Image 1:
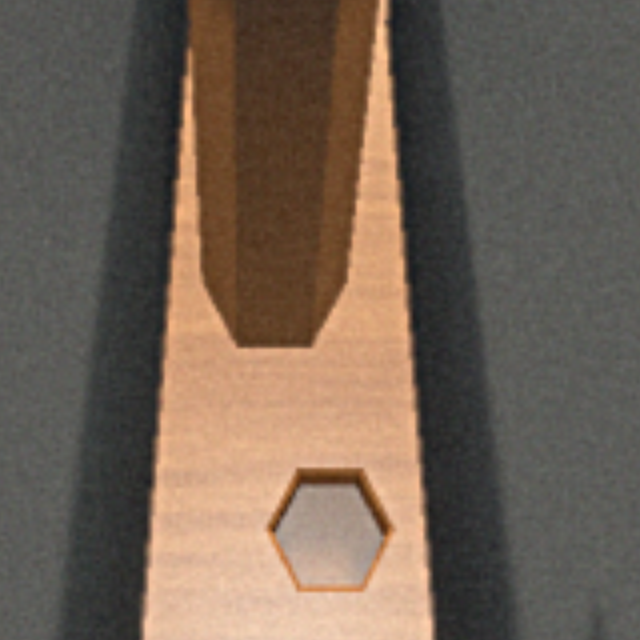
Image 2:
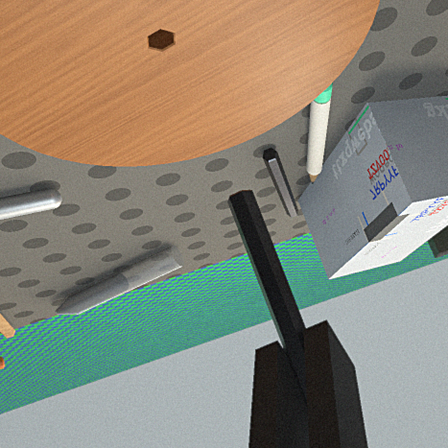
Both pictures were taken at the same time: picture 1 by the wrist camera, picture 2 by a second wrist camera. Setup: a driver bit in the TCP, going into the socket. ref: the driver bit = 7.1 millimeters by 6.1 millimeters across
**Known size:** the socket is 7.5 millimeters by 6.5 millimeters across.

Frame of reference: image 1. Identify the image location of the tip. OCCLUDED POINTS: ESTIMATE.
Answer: (274, 284)
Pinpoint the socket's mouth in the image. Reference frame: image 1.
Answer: (330, 529)
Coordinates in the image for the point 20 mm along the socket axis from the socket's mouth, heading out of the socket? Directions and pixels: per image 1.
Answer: (336, 501)
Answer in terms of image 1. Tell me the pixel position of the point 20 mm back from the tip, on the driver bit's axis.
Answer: (279, 140)
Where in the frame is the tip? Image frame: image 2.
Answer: (239, 194)
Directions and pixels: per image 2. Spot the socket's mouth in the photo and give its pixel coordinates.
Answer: (161, 40)
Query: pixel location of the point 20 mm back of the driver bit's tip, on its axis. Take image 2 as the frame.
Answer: (268, 269)
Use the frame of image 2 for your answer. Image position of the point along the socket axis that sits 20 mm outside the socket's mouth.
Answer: (183, 105)
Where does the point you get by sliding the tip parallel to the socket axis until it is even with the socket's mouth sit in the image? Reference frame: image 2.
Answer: (187, 50)
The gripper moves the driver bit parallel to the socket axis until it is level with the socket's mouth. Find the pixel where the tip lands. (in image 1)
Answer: (277, 399)
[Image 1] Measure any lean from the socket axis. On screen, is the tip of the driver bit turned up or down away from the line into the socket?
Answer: down
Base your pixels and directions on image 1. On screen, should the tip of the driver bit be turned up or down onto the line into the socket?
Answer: up
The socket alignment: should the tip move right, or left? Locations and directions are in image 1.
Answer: right
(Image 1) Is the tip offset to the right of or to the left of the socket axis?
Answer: left
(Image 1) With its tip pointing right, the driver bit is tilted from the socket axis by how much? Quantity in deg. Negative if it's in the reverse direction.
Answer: -1
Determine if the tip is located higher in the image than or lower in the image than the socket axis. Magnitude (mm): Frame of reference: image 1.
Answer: 8 mm higher
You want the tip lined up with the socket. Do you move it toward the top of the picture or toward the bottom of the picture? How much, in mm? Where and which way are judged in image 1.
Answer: 8 mm down
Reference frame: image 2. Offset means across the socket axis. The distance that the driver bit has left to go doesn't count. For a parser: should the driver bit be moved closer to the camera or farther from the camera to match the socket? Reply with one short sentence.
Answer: It should be moved closer to the camera.
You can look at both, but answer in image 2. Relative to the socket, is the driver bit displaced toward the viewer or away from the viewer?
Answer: Away from the viewer
